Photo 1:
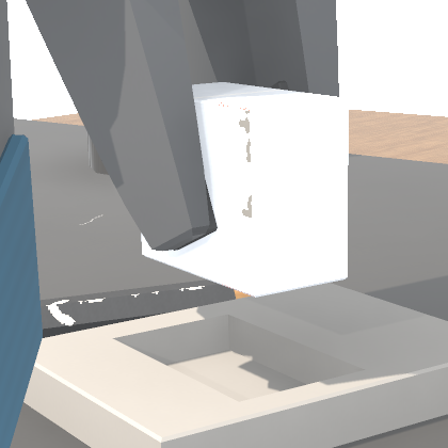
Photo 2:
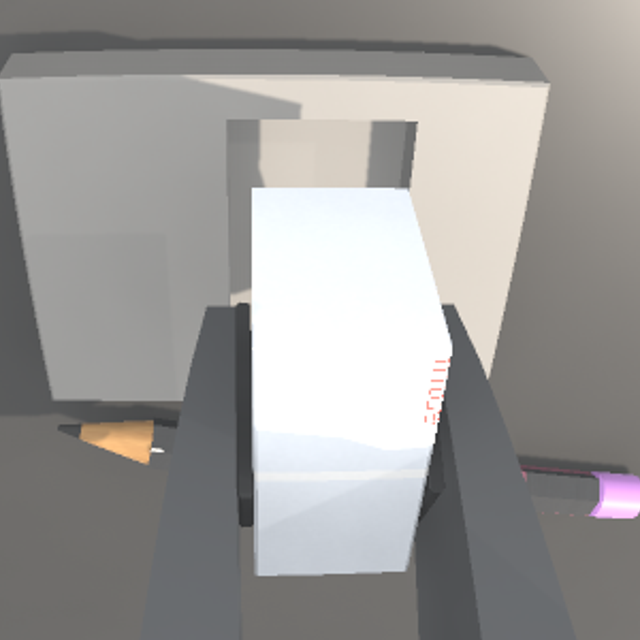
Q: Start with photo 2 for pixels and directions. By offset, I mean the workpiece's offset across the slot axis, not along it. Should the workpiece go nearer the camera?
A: No

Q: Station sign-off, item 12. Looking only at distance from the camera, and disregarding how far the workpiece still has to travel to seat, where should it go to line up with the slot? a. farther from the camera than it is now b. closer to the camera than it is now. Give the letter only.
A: a

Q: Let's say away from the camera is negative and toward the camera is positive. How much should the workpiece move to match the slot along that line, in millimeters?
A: -3.1 mm
